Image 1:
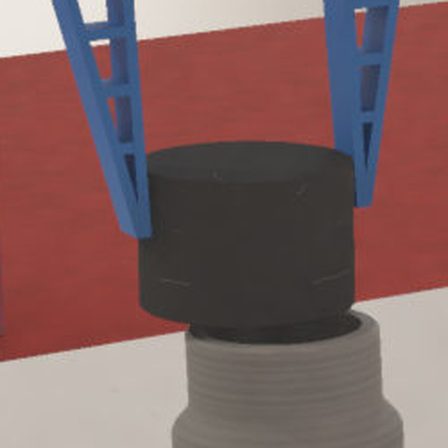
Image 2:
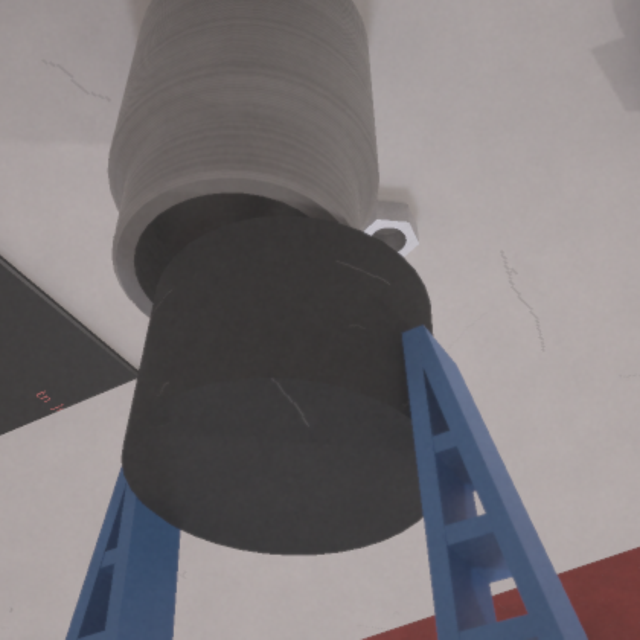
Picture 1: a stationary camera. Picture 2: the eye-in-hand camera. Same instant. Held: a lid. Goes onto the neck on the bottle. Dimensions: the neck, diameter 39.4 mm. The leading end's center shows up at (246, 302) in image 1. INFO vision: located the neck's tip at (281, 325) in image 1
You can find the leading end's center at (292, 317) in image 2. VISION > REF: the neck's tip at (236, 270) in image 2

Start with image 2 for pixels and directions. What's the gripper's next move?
Swing the lid's rear end 2.0° right, pivoting on its leading end. Shift the lid 9.1 mm left and 6.9 mm closer to the camera. Then push it straight on.
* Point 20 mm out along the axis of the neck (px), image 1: (276, 228)
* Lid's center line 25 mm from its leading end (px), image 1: (244, 182)
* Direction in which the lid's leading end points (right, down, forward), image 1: [0.03, 0.99, 0.13]
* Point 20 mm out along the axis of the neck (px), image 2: (228, 371)
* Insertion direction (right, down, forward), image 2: [0.03, -0.70, 0.71]
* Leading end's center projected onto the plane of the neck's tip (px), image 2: (292, 302)
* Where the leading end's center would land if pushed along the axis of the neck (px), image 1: (247, 316)
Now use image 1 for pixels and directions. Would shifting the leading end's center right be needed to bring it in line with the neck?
Yes
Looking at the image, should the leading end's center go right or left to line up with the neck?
Right
